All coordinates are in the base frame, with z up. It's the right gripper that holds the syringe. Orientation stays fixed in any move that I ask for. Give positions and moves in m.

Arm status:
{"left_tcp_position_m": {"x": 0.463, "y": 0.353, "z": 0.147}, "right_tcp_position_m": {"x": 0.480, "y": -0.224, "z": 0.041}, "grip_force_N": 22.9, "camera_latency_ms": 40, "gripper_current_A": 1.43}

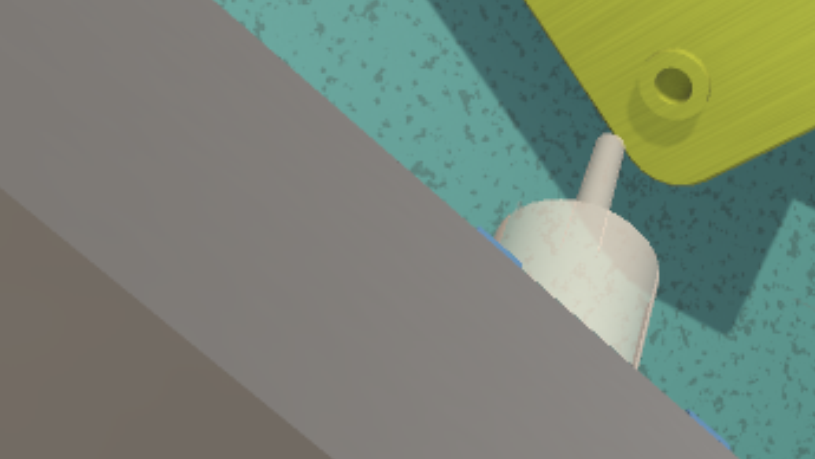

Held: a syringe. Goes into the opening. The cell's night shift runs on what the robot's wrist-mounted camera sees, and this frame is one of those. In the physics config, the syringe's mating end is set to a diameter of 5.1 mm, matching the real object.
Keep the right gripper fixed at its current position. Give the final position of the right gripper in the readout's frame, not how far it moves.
{"x": 0.480, "y": -0.224, "z": 0.041}
